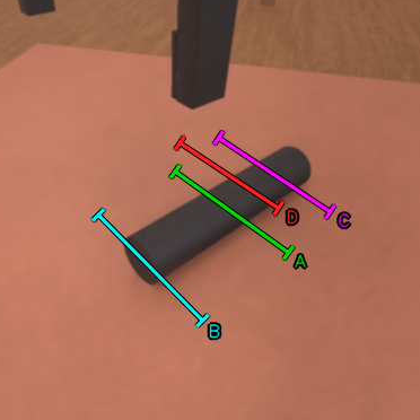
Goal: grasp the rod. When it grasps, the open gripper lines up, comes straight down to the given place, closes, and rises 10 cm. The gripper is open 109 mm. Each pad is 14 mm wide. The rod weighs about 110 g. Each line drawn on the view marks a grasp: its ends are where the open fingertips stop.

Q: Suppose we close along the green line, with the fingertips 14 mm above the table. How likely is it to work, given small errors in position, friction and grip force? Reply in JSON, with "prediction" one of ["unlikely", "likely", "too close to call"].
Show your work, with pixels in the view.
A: Open fingertips: [175, 171] and [288, 252]
Way in: clear.
The fingers overlap it by 19 mm from their tips.
Width at the pads: 32 mm
Once gripped, the pads press on it head-on.
Weight: about 110 g
Center of mass: [226, 207], 2 mm horizontally from the middle of where it's gripped
The pads can hold that.
Answer: {"prediction": "likely"}
